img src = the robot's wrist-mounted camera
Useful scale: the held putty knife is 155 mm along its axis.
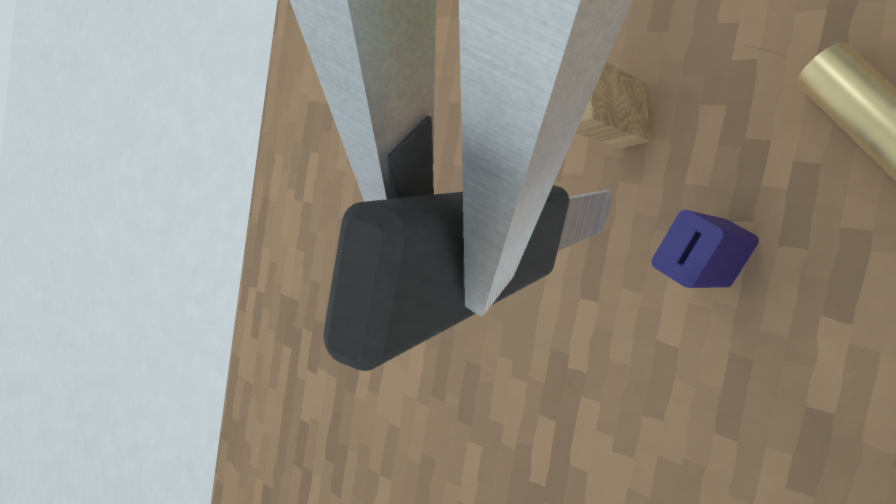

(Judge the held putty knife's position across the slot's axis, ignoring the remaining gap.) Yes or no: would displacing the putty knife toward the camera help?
Yes
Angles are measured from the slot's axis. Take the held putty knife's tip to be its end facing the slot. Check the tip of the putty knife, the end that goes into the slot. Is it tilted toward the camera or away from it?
Away from it
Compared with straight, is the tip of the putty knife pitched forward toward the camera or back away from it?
The tip is pitched back away from the camera.
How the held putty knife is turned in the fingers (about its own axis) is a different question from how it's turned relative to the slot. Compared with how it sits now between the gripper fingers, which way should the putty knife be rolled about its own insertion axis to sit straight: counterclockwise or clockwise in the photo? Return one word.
clockwise
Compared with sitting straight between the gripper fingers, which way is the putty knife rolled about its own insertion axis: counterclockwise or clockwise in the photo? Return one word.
counterclockwise
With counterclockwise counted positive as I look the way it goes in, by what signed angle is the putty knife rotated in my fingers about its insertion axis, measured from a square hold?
14°
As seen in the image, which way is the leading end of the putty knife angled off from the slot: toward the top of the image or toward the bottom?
top
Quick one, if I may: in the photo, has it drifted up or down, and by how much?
Up, 9.5 mm
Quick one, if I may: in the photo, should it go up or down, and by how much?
Down, 9.5 mm
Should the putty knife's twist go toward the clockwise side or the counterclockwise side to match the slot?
clockwise
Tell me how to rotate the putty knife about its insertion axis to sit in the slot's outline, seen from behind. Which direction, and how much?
Clockwise, 14 degrees
